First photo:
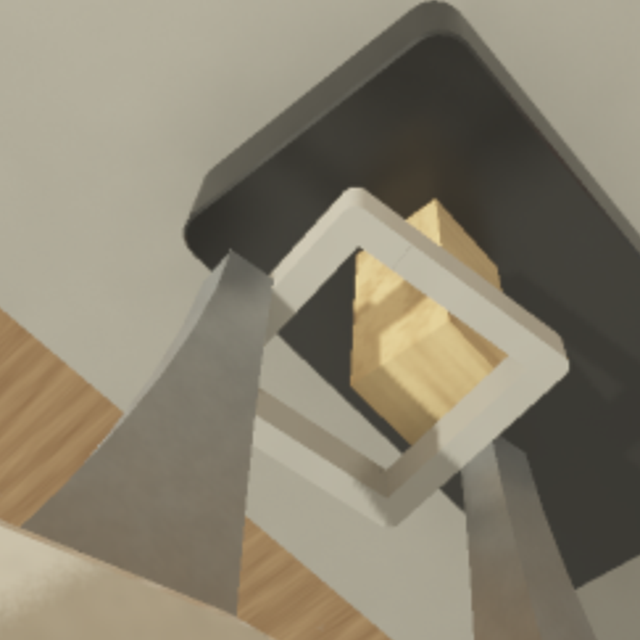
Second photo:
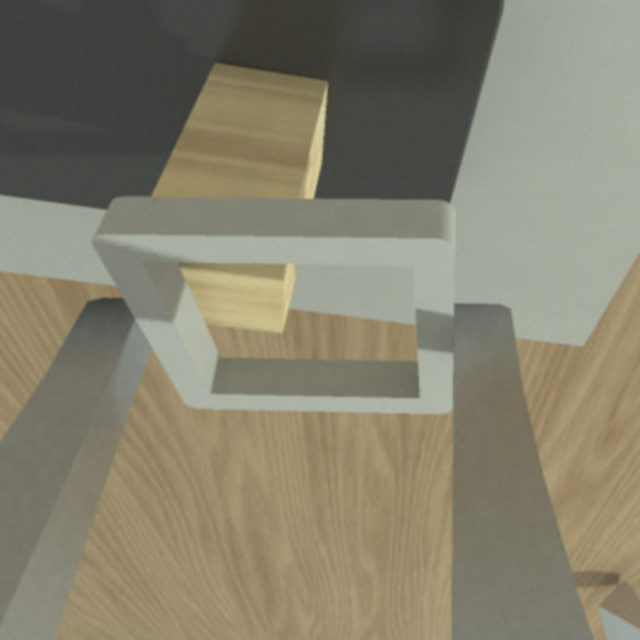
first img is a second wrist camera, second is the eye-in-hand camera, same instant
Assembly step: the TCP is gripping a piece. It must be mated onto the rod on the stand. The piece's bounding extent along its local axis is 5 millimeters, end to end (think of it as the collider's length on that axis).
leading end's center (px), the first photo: (373, 354)
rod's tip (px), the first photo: (437, 393)
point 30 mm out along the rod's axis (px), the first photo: (454, 607)
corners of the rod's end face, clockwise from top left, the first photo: (350, 386), (448, 320), (524, 400), (427, 460)
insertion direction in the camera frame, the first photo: [0.01, -0.42, 0.91]
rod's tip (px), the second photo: (214, 286)
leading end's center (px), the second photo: (305, 299)
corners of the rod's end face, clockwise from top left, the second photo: (134, 230), (285, 251), (282, 333), (152, 317)
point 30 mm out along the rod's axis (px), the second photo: (112, 591)
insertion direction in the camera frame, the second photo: [0.04, -0.70, 0.72]
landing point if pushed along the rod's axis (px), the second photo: (307, 289)
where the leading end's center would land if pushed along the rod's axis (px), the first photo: (373, 347)
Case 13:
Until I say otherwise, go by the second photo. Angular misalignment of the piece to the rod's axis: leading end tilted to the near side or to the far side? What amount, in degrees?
near side, 1 degree
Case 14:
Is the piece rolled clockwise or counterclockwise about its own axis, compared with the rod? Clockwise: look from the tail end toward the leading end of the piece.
counterclockwise
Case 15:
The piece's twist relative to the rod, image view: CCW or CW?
CCW
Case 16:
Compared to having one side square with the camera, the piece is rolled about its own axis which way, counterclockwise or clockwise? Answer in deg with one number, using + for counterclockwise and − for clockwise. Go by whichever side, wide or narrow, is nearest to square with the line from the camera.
15
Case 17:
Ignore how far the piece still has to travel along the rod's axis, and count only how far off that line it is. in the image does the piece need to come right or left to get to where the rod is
left
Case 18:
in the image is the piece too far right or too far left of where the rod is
too far right
